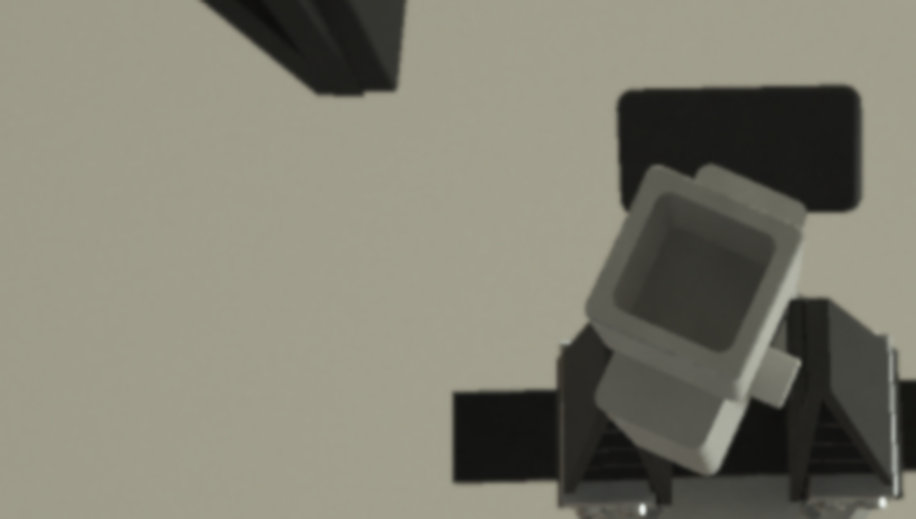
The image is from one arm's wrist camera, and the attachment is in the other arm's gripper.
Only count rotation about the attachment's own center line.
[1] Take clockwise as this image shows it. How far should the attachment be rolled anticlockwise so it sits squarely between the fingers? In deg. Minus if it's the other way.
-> 26
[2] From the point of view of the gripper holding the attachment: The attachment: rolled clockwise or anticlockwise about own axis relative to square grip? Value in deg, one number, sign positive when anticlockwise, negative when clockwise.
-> 26
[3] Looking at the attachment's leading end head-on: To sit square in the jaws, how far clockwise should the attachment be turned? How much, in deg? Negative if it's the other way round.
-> -26
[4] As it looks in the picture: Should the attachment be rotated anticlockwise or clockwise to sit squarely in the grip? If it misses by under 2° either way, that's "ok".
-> Anticlockwise
